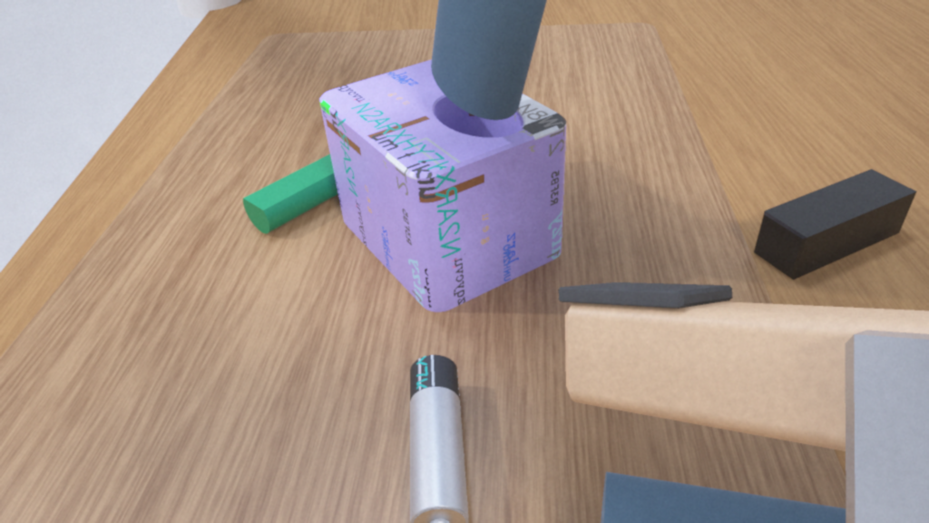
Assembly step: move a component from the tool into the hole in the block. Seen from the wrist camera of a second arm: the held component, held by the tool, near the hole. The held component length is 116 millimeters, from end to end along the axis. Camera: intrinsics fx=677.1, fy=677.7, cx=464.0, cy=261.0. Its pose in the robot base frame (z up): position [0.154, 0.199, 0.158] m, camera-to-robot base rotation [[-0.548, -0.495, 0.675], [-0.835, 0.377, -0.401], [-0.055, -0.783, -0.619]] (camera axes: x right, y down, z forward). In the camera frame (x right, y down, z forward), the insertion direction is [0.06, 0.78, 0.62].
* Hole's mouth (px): (477, 112)
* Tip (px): (475, 81)
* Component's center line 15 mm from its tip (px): (482, 42)
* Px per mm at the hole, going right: 2.9
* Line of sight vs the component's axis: 51.0°
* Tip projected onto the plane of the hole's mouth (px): (477, 123)
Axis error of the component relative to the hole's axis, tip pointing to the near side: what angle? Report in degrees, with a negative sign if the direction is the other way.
-16.3
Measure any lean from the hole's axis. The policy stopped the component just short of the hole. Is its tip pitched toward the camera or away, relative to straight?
Its tip is pitched away from the camera.
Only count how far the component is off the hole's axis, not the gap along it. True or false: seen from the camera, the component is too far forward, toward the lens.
True
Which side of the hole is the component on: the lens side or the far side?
the lens side
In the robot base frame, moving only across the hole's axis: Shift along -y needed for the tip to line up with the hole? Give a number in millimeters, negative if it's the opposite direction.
4.5
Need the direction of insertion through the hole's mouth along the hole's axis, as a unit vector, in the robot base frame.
[0.00, 0.00, -1.00]
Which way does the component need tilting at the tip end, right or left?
Right
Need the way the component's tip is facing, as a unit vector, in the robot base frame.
[0.33, 0.01, -0.94]
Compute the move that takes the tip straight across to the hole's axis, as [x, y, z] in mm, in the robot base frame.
[6.1, -4.5, 0.0]
